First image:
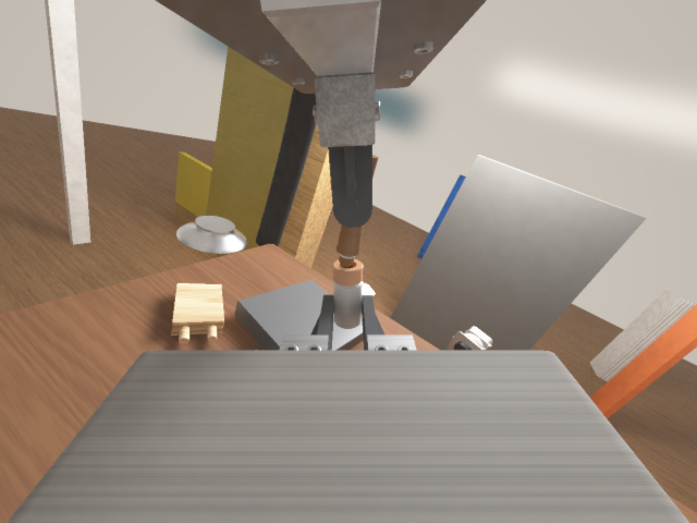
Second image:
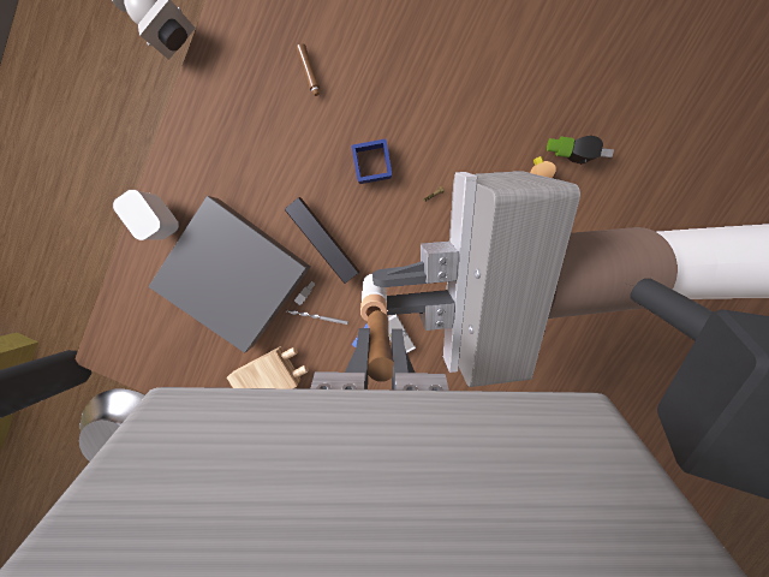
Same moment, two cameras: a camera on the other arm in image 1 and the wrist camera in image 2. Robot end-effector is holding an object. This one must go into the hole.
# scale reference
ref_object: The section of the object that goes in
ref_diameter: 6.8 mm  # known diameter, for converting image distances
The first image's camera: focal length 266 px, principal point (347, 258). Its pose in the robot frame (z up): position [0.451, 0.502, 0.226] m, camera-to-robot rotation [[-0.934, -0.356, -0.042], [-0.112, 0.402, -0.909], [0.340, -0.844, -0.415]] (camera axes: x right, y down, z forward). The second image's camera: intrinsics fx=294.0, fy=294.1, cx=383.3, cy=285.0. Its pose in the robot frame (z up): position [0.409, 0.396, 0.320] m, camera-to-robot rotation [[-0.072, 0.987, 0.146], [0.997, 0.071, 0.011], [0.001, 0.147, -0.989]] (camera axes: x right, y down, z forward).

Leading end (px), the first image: (345, 263)
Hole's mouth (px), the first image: (347, 264)
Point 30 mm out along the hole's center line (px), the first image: (347, 197)
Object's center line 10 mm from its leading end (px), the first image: (349, 242)
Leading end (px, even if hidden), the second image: (377, 315)
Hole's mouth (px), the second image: (373, 312)
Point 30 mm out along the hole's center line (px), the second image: (372, 352)
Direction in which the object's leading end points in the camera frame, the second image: [-0.05, -0.33, 0.94]
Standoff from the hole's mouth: 1.6 mm
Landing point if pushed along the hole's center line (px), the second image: (377, 313)
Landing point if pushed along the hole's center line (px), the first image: (345, 266)
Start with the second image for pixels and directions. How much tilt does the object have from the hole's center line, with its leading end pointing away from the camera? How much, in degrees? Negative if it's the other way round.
+9
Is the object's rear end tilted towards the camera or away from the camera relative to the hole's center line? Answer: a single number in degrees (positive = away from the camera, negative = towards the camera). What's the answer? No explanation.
-9
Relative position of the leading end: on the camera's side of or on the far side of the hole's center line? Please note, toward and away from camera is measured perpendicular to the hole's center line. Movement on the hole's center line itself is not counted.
Far side
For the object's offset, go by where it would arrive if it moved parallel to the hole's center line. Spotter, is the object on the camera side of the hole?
No
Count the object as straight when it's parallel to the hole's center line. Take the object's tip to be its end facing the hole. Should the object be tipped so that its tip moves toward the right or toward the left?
Its tip should move toward the right.
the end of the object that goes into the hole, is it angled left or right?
left
